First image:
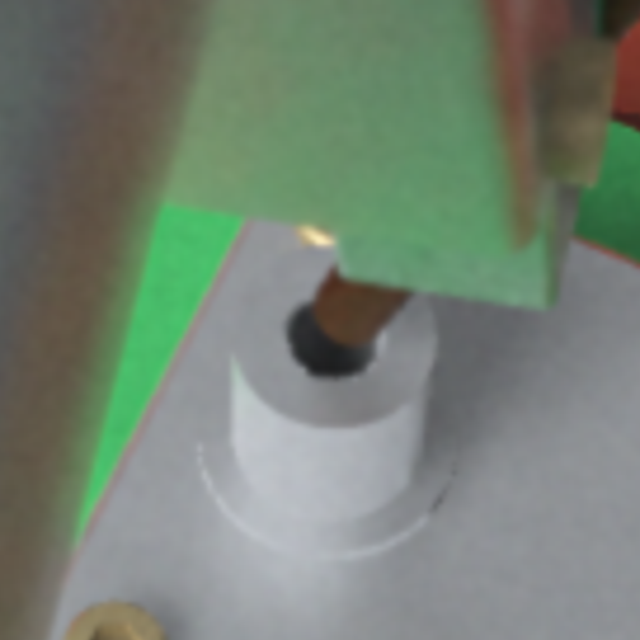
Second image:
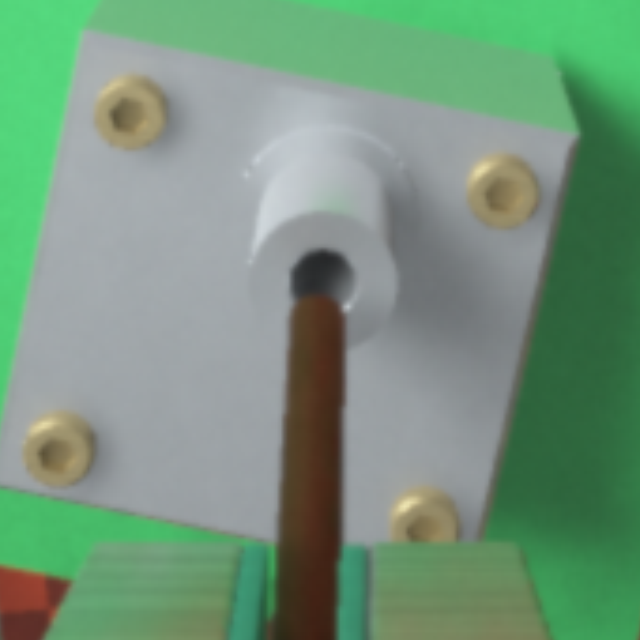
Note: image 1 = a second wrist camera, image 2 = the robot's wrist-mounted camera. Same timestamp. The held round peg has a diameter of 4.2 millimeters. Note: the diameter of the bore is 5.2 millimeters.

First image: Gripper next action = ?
Swing the held round peg's back end 17° left and 2° away from the camera, pivoting on its tip. Move the held round peg 1 mm left. Then guide it straight in.
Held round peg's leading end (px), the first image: (350,308)
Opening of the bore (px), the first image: (334,335)
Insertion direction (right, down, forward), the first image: [-0.04, 0.26, 0.96]
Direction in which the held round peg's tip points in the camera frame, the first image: [-0.33, 0.19, 0.93]
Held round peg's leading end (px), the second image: (317,317)
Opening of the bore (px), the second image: (322,283)
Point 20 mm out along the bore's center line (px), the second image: (313,422)
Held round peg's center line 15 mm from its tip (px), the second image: (311,485)
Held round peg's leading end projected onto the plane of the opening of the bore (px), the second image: (319,293)
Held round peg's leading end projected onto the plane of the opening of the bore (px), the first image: (348,343)
